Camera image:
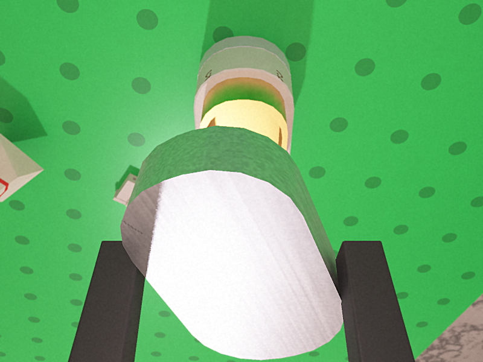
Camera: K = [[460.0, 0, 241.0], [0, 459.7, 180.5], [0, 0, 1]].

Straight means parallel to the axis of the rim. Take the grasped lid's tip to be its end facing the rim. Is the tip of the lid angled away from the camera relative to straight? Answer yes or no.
yes
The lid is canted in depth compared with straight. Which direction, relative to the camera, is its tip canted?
Away from the camera
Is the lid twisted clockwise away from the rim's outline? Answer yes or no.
No
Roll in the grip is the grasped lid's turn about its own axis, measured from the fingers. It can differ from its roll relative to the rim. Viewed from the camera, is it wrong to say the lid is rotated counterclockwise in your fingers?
No
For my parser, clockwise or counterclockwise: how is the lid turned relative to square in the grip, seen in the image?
counterclockwise
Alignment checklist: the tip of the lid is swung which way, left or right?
right
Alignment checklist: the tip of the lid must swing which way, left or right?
left
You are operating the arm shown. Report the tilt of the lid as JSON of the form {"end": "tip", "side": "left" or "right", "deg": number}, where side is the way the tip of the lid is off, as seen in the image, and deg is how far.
{"end": "tip", "side": "right", "deg": 2}
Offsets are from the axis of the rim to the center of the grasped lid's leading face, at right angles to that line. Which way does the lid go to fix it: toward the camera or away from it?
Away from the camera, 31.3 mm.
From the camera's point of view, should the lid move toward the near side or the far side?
Toward the far side.
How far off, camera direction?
31.3 mm too close to the camera.
